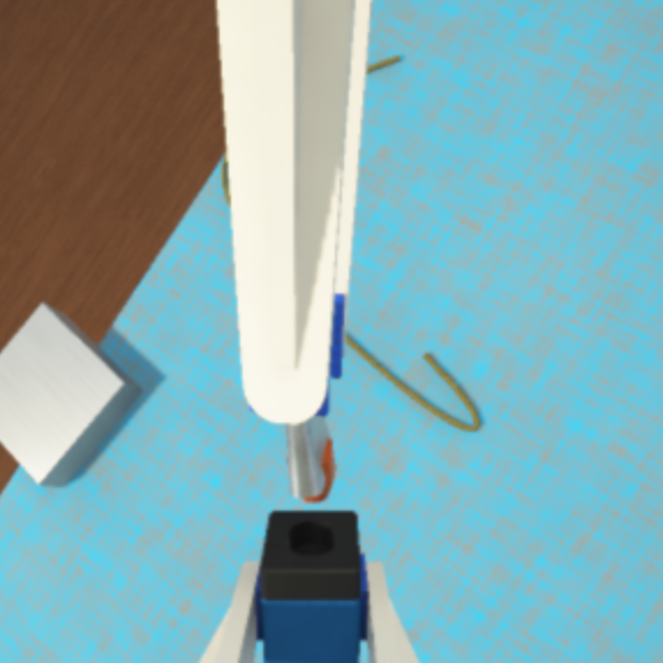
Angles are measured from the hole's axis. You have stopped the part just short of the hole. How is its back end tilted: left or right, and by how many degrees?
Left, 8°

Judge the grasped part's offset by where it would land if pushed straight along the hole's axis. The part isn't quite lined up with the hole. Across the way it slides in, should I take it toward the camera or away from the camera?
away

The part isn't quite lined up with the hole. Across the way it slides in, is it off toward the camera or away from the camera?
toward

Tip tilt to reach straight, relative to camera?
8° toward the camera.

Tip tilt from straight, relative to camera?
8° away from the camera.

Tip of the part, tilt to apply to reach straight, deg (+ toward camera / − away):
8°

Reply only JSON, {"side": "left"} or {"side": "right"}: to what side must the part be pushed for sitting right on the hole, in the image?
{"side": "left"}

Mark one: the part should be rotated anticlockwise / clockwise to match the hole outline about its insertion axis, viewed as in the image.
anticlockwise

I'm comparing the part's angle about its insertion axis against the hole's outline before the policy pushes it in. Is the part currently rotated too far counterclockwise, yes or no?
No.

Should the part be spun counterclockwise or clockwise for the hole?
Counterclockwise
